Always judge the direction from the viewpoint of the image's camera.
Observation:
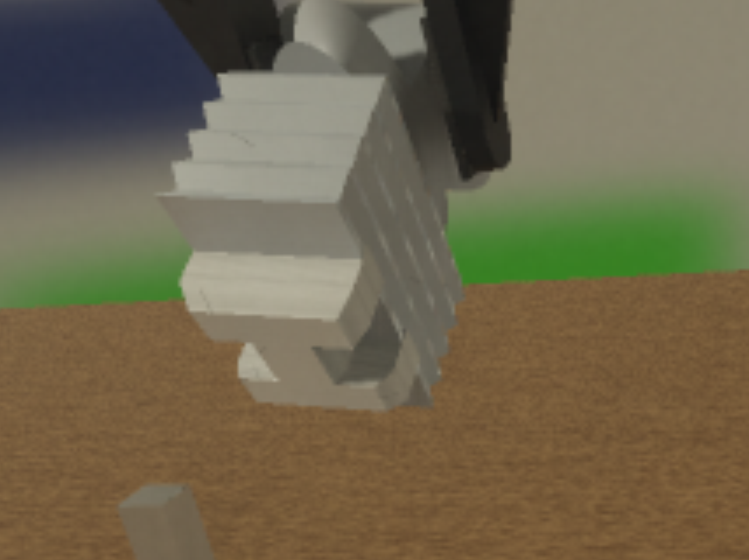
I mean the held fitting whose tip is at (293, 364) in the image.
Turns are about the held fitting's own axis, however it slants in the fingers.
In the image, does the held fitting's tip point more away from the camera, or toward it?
Toward
